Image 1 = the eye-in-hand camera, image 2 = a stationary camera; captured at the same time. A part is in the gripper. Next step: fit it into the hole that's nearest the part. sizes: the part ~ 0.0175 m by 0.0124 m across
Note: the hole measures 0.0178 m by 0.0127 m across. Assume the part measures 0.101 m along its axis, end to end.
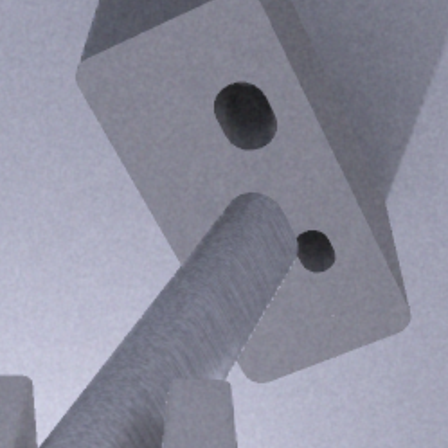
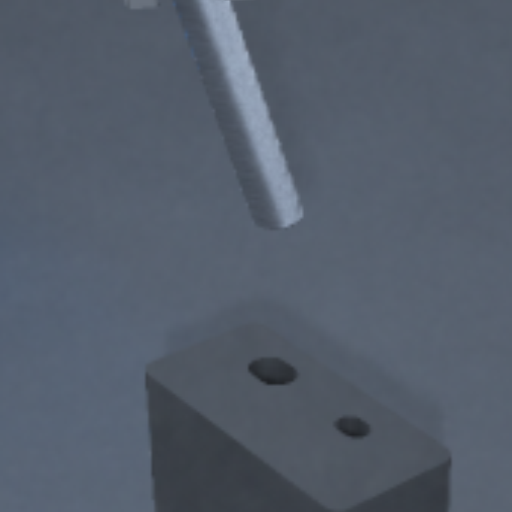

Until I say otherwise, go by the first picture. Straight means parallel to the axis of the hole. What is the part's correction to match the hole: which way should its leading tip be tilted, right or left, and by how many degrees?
Left, 15.8 degrees

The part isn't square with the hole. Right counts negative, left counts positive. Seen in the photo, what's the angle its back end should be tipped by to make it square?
-15.8°

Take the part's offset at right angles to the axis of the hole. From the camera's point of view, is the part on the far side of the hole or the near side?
The far side

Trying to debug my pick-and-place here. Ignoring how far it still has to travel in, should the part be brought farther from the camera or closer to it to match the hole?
Closer

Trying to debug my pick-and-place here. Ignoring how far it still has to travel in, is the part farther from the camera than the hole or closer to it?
Farther

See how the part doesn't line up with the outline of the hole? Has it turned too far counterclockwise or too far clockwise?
counterclockwise

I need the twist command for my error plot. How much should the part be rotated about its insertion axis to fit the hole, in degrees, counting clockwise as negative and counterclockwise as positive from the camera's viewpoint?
-3.0°

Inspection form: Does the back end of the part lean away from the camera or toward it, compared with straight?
The back end leans 6.2° toward the camera.

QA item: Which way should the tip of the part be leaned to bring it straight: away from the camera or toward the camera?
The tip should be leaned 6.2° toward the camera.

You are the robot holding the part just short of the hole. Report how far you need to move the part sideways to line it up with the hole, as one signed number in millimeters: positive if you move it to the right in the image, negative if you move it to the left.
-2.9 mm

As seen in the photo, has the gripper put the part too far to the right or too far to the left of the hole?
It has put it too far to the right.

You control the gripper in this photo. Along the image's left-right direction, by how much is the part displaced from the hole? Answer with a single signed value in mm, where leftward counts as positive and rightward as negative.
-2.9 mm
